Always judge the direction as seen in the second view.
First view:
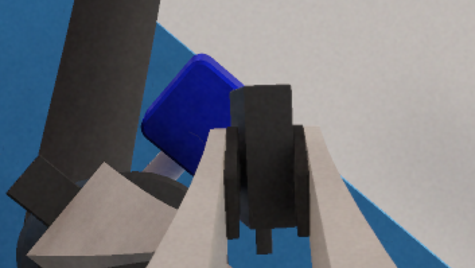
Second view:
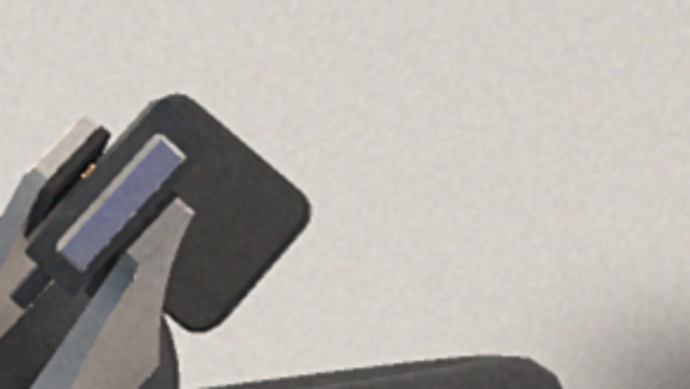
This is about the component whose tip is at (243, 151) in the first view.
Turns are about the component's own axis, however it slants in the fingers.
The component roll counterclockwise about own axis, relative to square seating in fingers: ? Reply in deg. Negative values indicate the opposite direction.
0
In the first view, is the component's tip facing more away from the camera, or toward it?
Away
